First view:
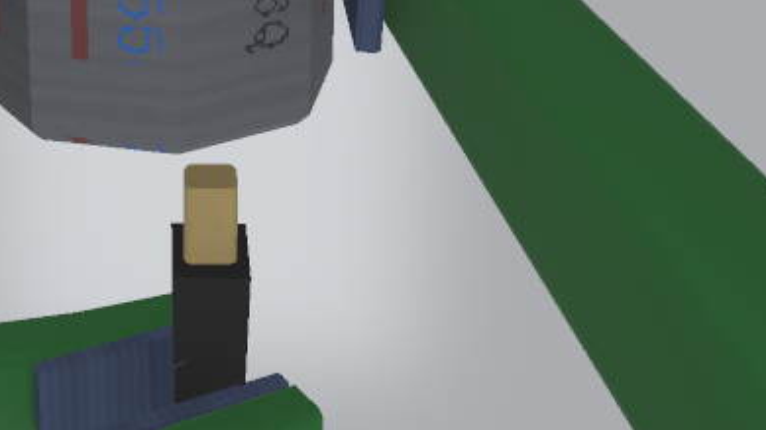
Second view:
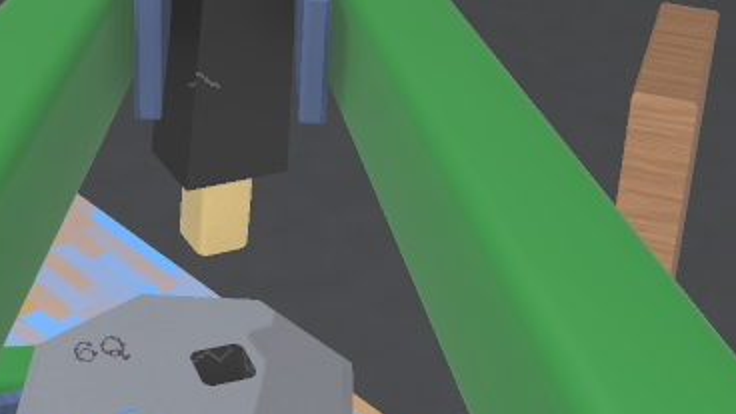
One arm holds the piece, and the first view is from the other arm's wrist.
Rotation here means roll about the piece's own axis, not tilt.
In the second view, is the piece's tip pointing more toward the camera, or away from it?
Away
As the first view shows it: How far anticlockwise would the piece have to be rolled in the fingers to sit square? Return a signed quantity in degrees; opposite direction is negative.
27
